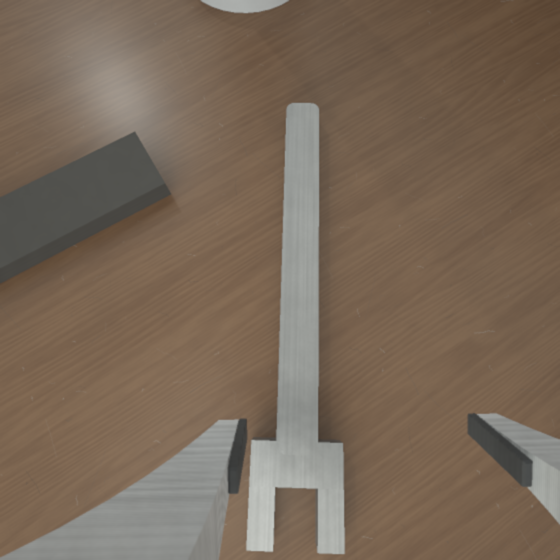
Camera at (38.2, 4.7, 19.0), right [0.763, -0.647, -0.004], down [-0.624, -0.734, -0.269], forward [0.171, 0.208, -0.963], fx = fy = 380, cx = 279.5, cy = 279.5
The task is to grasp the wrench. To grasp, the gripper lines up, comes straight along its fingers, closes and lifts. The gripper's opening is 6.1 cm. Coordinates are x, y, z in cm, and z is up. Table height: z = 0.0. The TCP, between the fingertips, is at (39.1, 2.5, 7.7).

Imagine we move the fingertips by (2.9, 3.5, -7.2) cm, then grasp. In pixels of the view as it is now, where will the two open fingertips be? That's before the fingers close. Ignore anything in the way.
(261, 313) and (384, 310)

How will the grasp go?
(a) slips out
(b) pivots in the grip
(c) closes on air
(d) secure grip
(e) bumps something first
d
